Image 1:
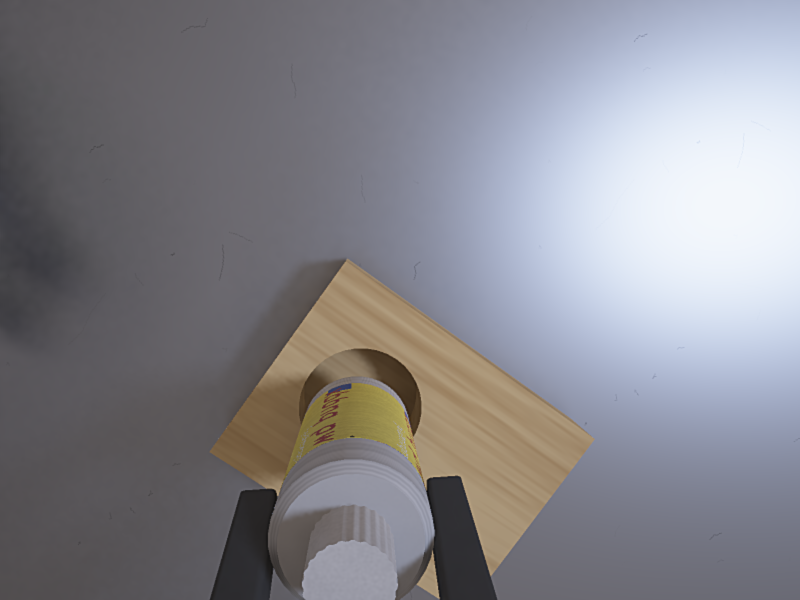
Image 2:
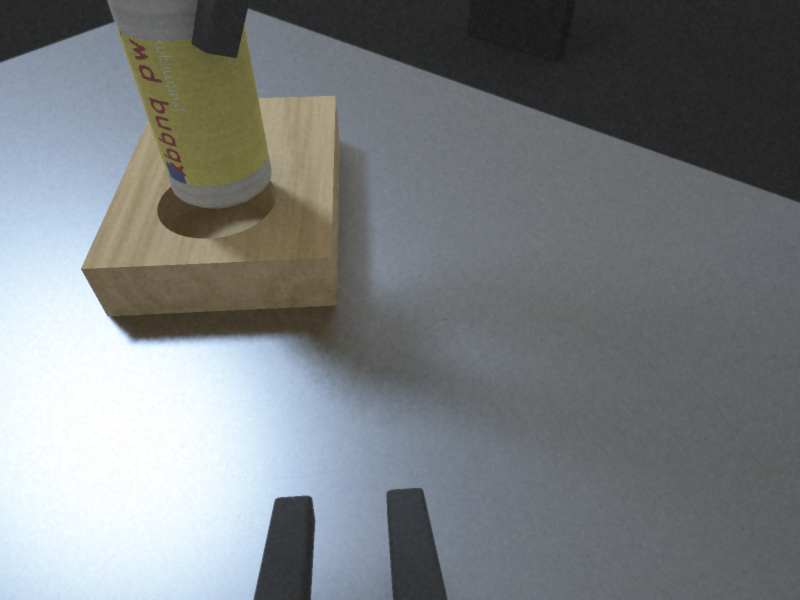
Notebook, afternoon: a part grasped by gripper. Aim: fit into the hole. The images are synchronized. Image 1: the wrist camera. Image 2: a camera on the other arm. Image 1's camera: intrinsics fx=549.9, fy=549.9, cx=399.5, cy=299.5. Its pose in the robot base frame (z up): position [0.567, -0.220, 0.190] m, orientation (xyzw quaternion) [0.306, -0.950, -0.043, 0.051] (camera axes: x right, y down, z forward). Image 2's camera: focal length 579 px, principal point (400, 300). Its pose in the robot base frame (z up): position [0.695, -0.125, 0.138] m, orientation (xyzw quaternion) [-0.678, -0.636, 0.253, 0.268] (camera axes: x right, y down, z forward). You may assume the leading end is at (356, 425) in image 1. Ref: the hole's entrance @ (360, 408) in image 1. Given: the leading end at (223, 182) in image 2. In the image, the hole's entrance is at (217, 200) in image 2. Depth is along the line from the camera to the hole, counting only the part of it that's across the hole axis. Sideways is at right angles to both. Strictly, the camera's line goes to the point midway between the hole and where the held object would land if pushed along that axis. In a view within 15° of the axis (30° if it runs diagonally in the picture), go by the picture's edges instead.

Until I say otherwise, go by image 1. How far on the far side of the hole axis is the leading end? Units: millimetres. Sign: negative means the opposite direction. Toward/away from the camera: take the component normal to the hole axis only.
3.2

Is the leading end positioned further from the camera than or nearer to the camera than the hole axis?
Further

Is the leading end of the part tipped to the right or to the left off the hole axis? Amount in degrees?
0°
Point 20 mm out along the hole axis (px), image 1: (360, 430)
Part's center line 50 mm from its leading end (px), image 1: (353, 505)
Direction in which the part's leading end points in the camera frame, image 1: [-0.06, -0.12, 0.99]
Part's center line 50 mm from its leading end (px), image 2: (181, 23)
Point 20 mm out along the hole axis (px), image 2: (202, 147)
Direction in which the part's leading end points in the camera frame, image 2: [0.00, 0.68, 0.73]
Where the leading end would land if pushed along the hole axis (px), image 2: (228, 198)
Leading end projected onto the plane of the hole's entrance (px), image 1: (356, 418)
